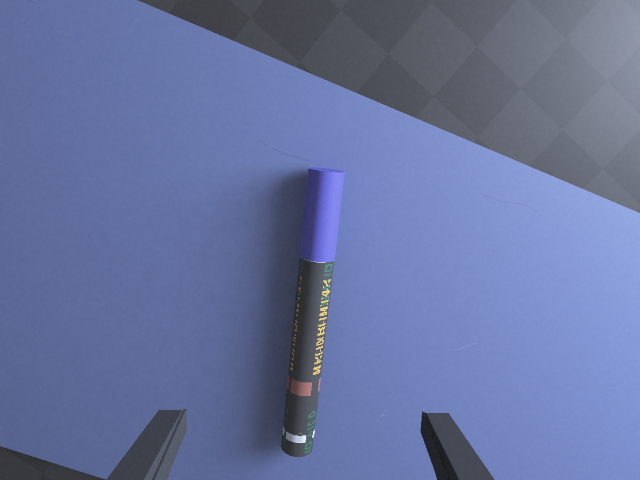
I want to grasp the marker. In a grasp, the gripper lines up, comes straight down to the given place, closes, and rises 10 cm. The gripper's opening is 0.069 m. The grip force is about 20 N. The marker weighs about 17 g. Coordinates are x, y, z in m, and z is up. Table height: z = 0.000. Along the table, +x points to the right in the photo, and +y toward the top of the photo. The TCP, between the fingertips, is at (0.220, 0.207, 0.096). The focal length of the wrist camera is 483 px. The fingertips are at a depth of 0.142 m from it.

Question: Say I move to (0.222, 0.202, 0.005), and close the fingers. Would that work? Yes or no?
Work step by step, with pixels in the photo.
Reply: Open fingertips: (239, 316) and (383, 318)
Their height above the table: 0.005 m
Way in: clear.
The fingers overlap it by 0.011 m from their tips.
Width at the pads: 0.015 m
Once gripped, the pads press on it head-on.
Weight: about 17 g
Center of mass: (310, 317), 0.001 m horizontally from the middle of where it's gripped
The pads can hold that.
Answer: Yes
